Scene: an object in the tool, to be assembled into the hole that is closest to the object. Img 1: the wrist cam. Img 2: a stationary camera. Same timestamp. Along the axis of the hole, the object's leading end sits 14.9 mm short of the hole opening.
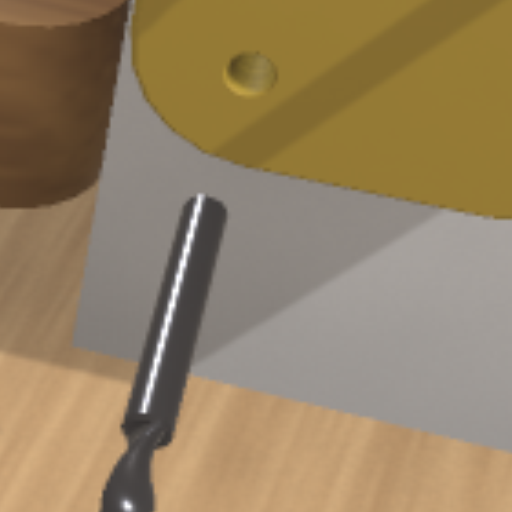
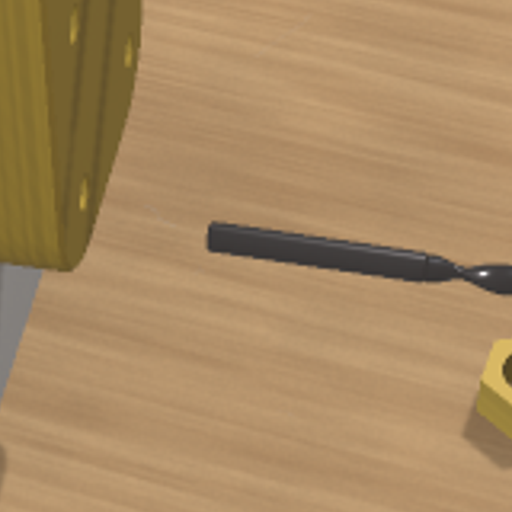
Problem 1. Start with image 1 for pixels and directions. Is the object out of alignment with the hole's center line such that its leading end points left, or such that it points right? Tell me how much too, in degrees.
0 deg
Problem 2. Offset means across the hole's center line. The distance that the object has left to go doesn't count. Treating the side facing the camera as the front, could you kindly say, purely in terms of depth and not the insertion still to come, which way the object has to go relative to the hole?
Toward the front
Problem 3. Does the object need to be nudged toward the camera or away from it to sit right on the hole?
Toward it
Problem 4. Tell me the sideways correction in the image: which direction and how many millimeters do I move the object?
Right, 0.7 mm
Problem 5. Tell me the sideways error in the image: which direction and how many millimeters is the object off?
Left, 0.7 mm
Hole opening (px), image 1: x=250, y=75
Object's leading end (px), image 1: x=205, y=210
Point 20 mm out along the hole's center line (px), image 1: x=214, y=213
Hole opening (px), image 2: x=84, y=192
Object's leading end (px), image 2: x=208, y=236
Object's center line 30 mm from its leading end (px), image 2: x=464, y=273
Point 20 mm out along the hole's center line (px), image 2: x=252, y=213
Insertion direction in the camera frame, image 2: [-0.97, -0.13, 0.20]
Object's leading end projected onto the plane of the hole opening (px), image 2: x=84, y=220
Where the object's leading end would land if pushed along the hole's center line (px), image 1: x=232, y=109
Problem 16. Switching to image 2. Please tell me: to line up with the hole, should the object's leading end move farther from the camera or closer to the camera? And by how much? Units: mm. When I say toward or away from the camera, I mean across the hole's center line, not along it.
Closer, 2.2 mm
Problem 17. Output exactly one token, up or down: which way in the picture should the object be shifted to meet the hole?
up
